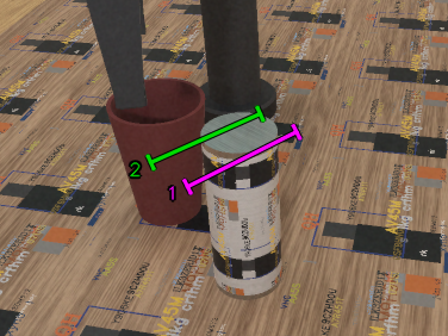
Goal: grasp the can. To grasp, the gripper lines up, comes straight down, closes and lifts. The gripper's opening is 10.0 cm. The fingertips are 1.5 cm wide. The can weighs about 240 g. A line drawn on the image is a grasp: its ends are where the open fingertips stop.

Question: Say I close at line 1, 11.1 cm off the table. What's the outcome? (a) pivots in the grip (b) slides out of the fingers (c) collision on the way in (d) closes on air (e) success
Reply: e
